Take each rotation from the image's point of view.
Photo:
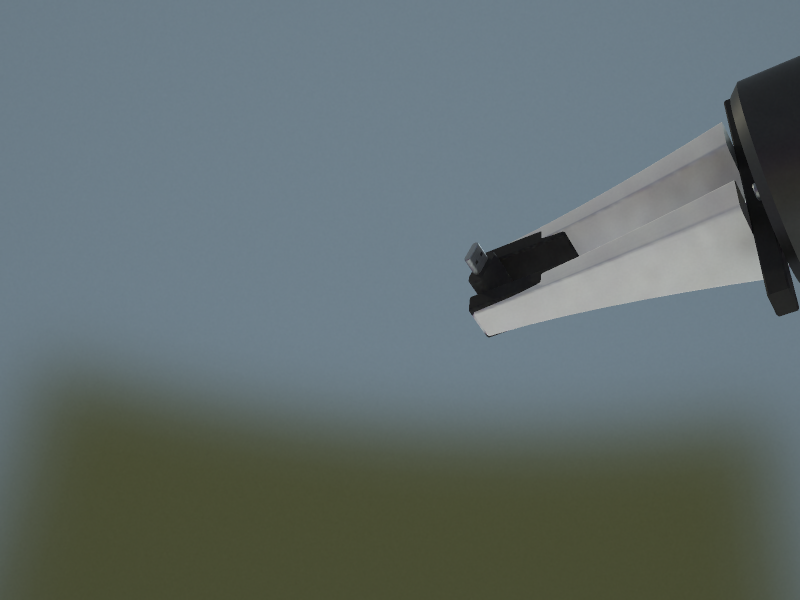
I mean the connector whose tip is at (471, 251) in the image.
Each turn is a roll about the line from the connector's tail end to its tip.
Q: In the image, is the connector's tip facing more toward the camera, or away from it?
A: Toward
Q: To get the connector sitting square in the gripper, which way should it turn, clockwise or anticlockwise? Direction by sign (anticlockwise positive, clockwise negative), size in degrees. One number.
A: 23
